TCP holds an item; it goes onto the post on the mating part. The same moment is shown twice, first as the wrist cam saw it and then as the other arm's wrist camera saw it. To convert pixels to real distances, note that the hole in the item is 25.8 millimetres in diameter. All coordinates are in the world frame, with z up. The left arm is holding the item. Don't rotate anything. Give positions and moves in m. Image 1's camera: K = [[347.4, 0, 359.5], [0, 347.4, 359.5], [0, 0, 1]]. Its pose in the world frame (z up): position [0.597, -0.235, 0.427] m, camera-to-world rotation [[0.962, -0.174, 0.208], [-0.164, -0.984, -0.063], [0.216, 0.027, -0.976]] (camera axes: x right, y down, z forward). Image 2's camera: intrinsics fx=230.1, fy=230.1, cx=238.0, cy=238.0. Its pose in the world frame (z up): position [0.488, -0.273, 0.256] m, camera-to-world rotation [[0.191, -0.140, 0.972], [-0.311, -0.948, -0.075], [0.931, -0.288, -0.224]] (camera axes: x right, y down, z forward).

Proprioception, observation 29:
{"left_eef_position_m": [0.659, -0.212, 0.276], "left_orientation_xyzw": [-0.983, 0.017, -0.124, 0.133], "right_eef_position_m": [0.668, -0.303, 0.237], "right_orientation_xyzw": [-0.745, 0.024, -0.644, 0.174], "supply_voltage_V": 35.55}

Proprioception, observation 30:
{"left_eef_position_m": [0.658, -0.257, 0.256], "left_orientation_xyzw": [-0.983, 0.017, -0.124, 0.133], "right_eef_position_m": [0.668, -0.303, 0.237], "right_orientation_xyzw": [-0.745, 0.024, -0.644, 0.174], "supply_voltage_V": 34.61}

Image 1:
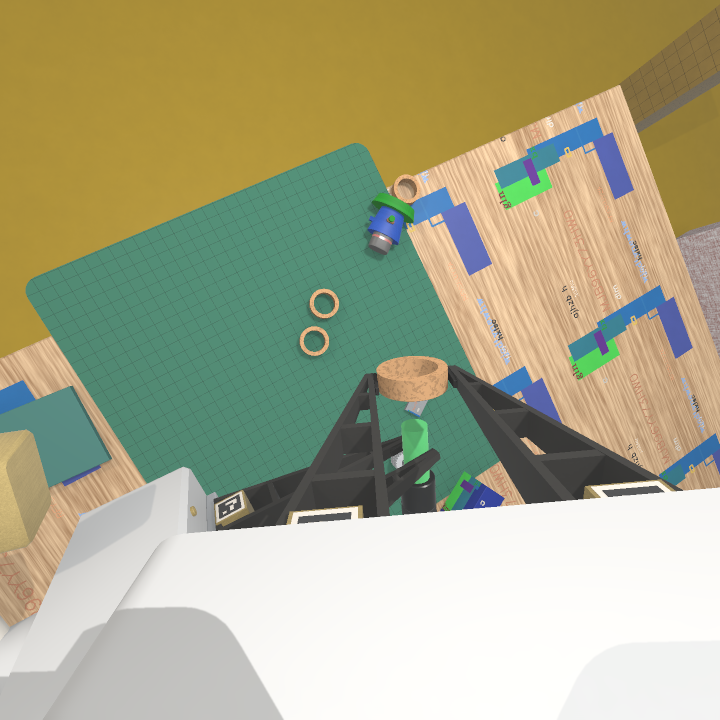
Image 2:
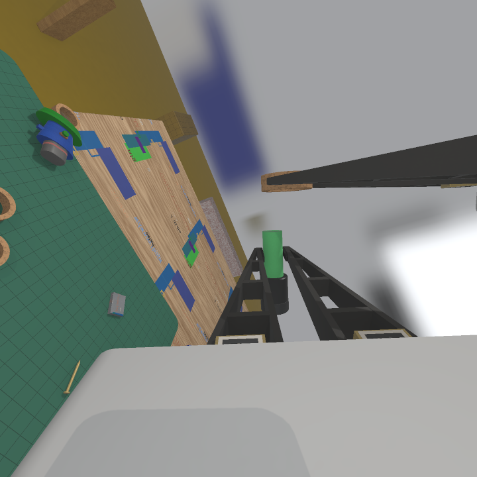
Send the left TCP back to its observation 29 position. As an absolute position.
[0.659, -0.212, 0.276]
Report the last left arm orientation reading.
[-0.983, 0.017, -0.124, 0.133]
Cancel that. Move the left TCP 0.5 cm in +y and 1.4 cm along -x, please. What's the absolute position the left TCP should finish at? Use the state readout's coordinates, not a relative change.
[0.644, -0.252, 0.256]
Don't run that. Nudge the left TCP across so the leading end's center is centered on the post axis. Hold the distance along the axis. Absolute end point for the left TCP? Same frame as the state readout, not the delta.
[0.662, -0.254, 0.245]
